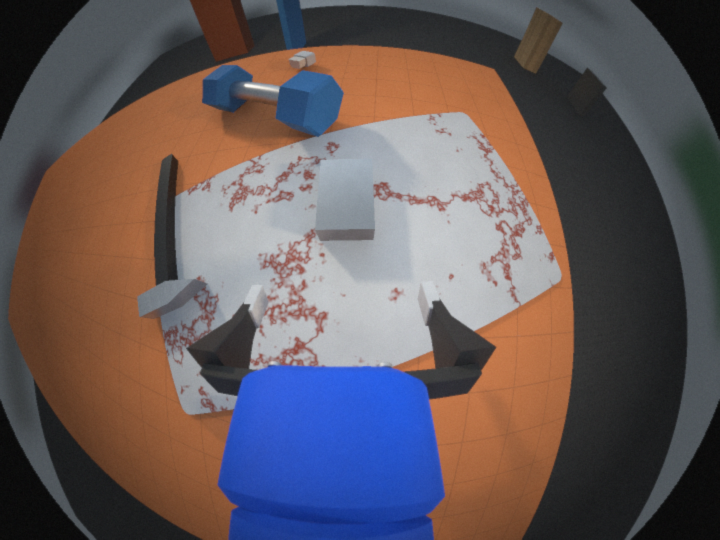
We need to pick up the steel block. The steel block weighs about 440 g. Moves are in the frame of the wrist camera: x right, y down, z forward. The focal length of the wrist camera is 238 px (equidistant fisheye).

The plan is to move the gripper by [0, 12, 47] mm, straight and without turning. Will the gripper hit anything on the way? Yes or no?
Yes

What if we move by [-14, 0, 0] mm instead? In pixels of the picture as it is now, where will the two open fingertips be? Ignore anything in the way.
[244, 292] and [393, 290]

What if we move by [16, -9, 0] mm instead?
[292, 278] and [445, 274]

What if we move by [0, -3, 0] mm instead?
[266, 288] and [418, 285]

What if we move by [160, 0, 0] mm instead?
[526, 291] and [594, 283]
